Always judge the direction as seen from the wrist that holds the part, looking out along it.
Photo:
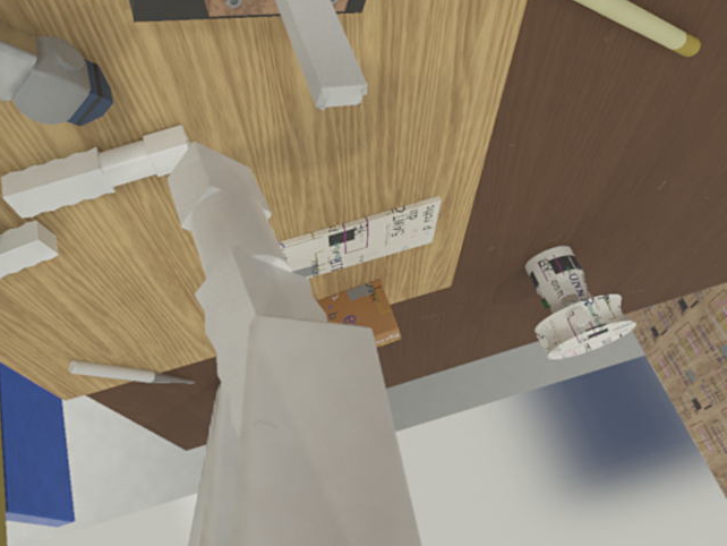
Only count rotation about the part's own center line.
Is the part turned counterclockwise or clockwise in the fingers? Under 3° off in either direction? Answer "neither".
clockwise
